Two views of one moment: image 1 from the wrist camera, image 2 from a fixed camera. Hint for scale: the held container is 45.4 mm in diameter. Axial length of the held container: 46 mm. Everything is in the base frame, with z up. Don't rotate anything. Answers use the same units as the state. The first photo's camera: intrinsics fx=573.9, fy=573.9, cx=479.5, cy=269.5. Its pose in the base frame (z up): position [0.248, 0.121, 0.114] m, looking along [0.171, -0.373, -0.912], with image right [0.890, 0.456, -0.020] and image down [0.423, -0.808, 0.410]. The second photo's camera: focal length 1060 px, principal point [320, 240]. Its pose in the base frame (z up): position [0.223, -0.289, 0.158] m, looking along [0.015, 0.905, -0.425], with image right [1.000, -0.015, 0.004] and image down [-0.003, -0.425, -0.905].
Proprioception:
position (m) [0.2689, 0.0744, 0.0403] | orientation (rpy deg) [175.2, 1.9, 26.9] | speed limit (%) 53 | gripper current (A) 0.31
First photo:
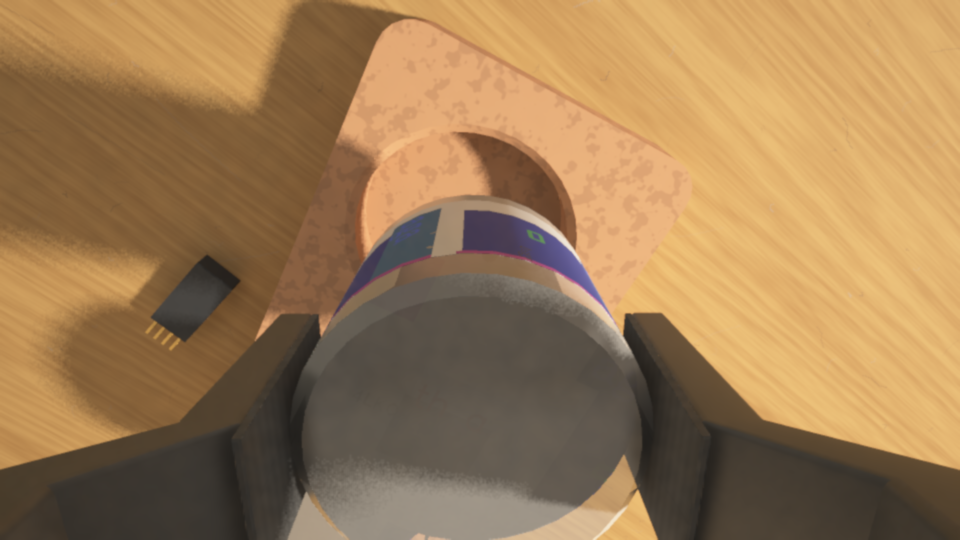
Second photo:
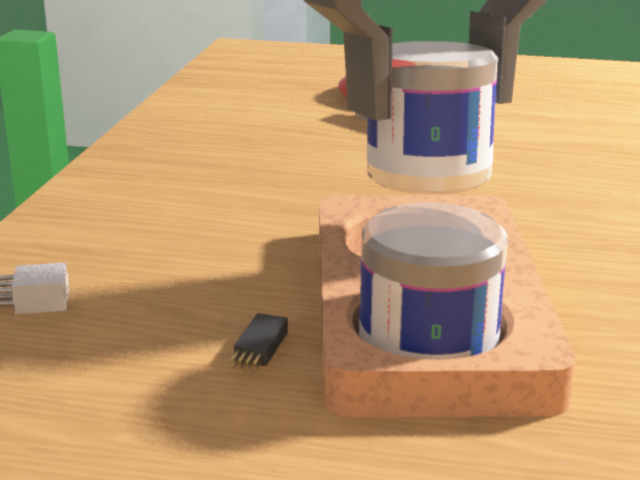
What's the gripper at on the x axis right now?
0.2689 m

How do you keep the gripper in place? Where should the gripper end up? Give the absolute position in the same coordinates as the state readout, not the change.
[0.2689, 0.0744, 0.0403]

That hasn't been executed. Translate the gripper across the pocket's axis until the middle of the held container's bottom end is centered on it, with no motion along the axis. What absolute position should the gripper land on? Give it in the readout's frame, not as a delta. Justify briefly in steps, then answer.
Now at [0.2689, 0.0744, 0.0403]
Move by [-0.0050, 0.0020, 0.0000]
x: 0.2689 - 0.0050 = 0.2639
y: 0.0744 + 0.0020 = 0.0764
z: 0.0403 + 0.0000 = 0.0403
Answer: [0.2639, 0.0764, 0.0403]
